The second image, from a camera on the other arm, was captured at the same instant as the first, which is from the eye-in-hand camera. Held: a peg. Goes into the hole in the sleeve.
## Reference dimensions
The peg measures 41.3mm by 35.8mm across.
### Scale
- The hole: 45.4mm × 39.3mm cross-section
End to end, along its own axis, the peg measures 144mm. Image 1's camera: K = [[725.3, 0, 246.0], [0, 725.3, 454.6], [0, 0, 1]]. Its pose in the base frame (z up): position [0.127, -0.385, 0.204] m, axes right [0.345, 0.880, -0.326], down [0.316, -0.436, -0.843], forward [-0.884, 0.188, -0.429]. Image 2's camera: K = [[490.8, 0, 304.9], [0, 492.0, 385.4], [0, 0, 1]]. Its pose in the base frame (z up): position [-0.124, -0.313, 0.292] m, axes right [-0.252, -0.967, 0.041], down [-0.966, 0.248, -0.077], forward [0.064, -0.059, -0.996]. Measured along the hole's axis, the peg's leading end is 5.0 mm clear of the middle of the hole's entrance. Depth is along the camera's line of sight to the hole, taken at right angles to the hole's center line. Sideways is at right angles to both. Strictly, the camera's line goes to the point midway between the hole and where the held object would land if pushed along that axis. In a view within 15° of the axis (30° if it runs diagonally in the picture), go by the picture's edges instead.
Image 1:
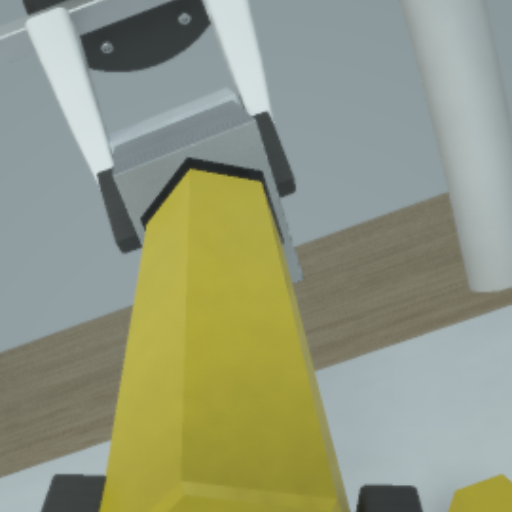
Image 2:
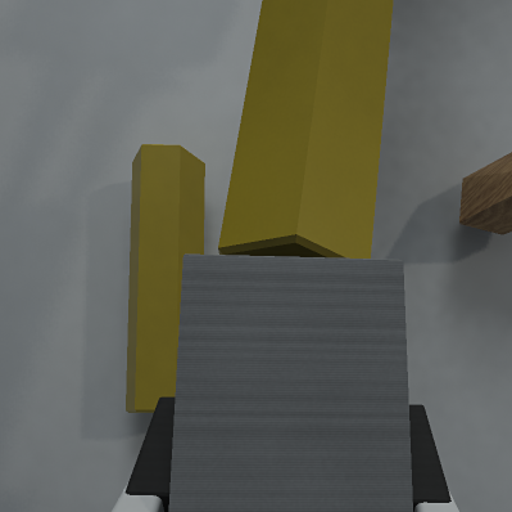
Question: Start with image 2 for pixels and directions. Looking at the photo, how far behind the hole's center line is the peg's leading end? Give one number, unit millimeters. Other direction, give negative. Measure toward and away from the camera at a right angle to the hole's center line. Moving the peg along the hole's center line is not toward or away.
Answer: 0
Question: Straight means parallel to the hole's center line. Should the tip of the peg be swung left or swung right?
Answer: It should be swung right.
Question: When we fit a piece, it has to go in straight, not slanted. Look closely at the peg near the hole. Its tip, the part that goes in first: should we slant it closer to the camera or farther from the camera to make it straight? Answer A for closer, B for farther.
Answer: B
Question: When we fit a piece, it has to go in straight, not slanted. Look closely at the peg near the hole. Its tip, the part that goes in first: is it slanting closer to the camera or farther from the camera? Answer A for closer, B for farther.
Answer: A
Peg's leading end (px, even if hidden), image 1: (215, 234)
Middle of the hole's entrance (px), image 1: (213, 230)
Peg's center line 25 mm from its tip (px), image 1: (217, 267)
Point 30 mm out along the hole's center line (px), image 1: (225, 259)
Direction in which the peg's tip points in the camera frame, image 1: [-0.05, -0.60, 0.80]
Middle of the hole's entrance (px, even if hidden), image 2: (291, 301)
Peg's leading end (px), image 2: (291, 283)
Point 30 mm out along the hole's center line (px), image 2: (292, 194)
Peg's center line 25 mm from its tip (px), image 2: (303, 197)
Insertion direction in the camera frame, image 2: [0.00, 0.98, -0.20]
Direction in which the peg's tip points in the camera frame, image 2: [-0.11, 0.96, -0.26]
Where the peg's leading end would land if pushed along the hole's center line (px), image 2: (291, 301)
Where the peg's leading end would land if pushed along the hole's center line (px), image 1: (213, 230)
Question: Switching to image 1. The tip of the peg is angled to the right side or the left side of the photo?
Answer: It is angled to the right side.
